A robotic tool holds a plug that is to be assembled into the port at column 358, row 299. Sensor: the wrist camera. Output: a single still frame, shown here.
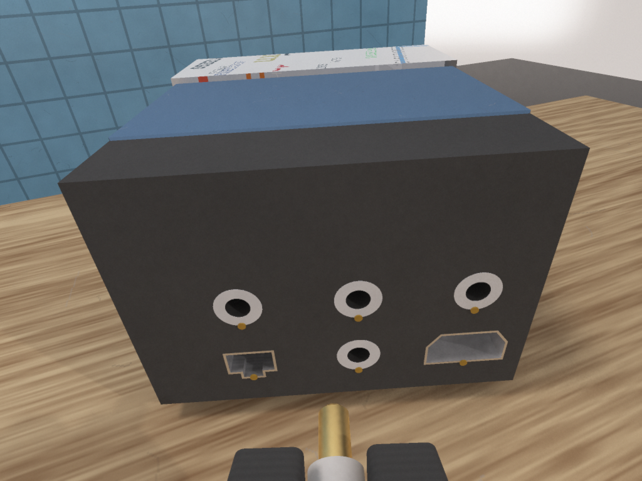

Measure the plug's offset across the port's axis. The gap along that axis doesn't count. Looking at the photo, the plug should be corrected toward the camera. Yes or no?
Yes
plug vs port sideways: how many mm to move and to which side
8 mm, right
